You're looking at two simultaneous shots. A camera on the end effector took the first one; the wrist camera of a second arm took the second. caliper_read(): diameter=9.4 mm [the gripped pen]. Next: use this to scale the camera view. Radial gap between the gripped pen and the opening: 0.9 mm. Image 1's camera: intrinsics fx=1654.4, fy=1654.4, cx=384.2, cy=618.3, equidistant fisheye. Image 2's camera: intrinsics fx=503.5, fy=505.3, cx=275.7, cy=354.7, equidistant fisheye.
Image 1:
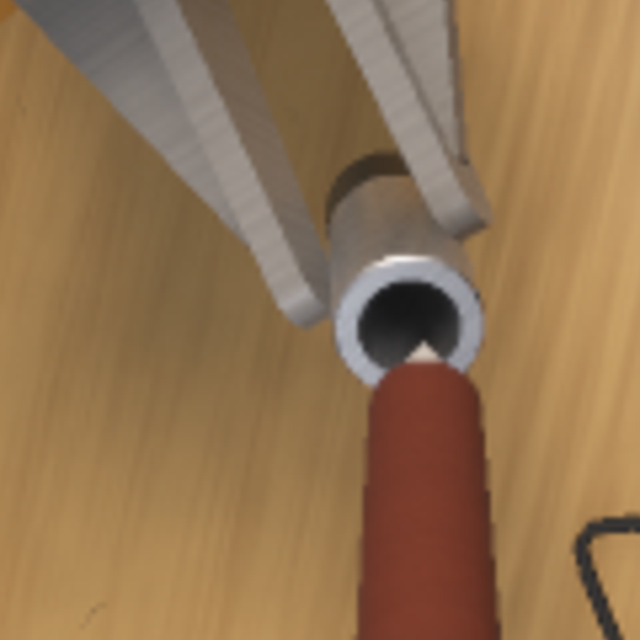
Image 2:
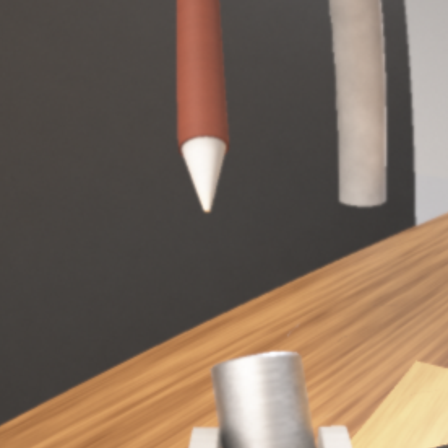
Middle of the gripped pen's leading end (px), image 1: x=424, y=349
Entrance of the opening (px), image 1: x=409, y=328
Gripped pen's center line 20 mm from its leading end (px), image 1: x=425, y=451
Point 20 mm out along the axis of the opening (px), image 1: x=423, y=408
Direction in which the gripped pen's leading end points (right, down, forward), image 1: [0.02, -0.54, 0.84]
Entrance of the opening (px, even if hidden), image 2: x=255, y=361
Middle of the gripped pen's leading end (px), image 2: x=207, y=210
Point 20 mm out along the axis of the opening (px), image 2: x=239, y=255
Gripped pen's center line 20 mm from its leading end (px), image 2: x=202, y=116
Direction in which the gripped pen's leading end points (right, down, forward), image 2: [0.10, 0.99, -0.11]
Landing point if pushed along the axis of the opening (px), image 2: x=227, y=359
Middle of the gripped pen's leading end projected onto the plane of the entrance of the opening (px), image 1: x=405, y=249
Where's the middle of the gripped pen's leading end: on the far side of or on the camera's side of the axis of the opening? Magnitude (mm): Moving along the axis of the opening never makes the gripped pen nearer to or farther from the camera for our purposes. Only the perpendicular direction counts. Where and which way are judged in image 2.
7.6 mm to the camera's side
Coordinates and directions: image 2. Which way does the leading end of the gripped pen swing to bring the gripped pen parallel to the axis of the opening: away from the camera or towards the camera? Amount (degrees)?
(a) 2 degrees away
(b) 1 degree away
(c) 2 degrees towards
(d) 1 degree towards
c
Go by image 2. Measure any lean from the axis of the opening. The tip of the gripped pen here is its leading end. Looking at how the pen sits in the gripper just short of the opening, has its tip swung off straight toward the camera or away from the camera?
Its tip has swung 2° away from the camera.
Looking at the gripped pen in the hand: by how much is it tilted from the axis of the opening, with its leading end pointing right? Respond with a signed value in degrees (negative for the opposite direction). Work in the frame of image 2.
-3
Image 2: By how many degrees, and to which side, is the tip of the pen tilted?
3° to the left
